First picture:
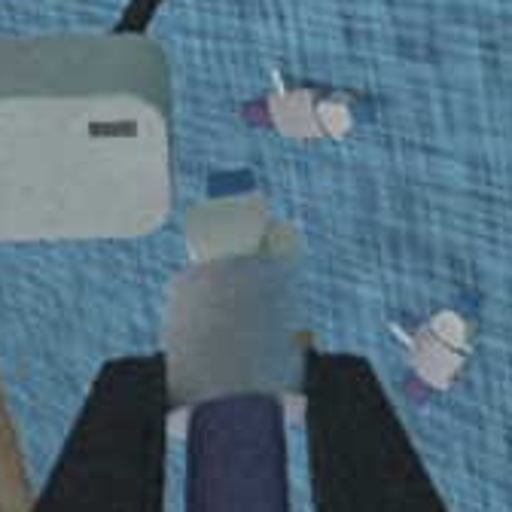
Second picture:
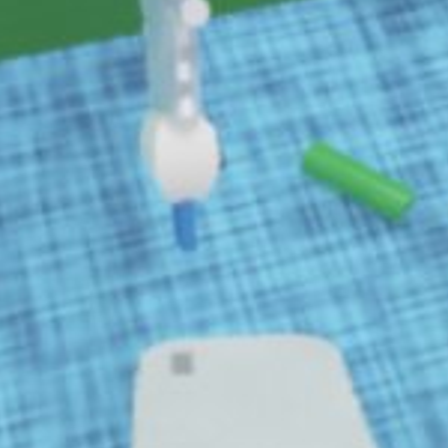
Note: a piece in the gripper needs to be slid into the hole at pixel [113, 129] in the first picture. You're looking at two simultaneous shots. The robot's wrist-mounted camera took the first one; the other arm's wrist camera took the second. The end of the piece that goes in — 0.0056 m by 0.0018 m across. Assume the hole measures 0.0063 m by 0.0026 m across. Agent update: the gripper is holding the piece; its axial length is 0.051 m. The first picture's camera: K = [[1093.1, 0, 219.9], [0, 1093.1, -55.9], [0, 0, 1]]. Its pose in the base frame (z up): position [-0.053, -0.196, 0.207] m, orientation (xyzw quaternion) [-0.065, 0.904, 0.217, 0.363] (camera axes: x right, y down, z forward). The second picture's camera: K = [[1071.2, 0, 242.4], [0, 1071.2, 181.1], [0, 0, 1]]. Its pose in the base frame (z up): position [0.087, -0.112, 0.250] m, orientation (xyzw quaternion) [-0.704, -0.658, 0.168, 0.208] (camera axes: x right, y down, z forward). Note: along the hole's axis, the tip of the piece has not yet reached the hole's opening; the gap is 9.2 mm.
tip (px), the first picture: (231, 175)
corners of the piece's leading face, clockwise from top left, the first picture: (207, 174), (251, 165), (254, 177), (211, 185)
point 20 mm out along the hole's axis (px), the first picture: (102, 231)
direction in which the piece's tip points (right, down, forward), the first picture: [0.00, -0.41, 0.91]
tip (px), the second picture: (185, 245)
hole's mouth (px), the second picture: (181, 363)
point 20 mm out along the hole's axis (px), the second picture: (174, 195)
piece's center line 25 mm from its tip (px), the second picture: (171, 50)
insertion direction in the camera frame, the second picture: [0.03, 0.97, 0.25]
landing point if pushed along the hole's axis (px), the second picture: (188, 314)
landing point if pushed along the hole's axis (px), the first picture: (228, 131)
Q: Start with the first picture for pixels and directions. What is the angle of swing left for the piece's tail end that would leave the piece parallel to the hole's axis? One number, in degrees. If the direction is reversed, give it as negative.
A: -1
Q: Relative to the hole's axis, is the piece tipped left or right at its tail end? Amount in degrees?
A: left, 1 degree
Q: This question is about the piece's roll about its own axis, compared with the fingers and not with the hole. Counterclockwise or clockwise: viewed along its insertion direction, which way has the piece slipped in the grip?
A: It has slipped counterclockwise in the grip.
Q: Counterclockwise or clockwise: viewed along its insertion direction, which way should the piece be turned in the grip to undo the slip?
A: It should be turned clockwise in the grip.
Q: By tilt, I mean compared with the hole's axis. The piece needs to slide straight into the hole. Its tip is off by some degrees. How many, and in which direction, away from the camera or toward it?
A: 2 degrees, away from the camera.
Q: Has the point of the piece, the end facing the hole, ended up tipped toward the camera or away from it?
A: Away from it
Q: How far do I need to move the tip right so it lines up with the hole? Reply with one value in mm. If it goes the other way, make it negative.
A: -15.3
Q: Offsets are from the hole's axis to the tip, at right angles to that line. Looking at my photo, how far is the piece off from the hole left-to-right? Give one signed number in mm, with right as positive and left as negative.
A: +15.3 mm
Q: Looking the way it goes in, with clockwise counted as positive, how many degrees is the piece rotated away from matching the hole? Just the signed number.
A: -12
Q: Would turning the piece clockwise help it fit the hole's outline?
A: Yes.
